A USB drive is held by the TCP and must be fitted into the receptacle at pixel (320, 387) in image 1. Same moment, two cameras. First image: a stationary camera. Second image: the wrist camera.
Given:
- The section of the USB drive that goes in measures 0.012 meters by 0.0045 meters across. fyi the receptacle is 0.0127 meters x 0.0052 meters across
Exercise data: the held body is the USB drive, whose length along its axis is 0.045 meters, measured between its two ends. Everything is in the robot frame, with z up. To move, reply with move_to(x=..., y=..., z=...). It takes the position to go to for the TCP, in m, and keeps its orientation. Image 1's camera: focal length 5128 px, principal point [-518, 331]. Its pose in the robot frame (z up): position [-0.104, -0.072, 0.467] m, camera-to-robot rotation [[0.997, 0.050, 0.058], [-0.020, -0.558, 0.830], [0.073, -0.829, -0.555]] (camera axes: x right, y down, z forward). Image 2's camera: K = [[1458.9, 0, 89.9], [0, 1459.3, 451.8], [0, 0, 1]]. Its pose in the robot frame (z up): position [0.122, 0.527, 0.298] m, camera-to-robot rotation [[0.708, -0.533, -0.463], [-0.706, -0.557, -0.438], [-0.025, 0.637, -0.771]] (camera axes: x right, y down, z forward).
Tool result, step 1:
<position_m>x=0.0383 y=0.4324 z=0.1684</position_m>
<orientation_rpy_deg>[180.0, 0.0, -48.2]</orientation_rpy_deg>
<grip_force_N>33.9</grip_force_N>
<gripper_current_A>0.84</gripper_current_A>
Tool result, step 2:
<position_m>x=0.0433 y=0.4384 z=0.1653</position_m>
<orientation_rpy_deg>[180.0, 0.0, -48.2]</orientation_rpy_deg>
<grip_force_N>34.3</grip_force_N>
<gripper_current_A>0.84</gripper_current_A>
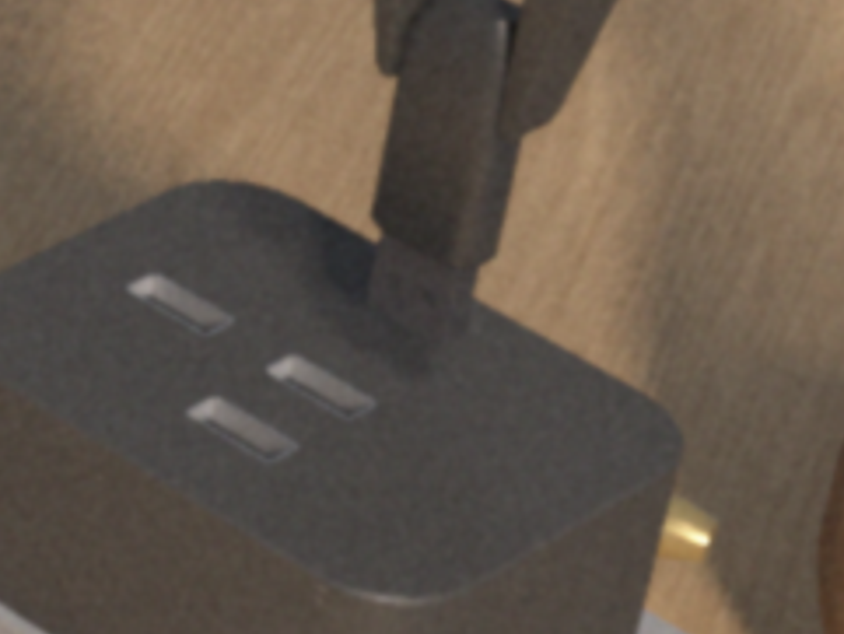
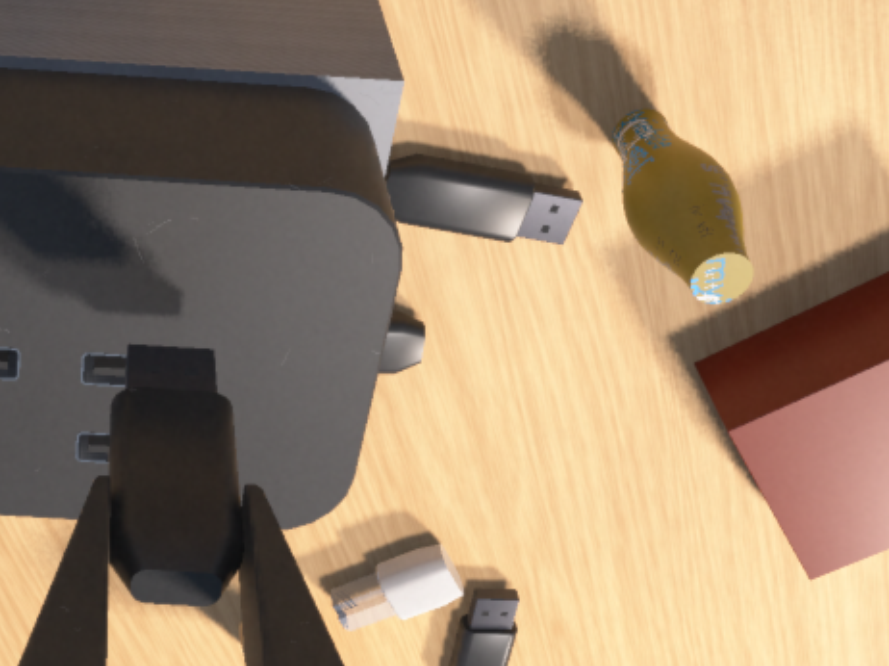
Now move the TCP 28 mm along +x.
move_to(x=0.0713, y=0.4384, z=0.1653)
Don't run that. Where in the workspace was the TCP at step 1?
x=0.0383 y=0.4324 z=0.1684
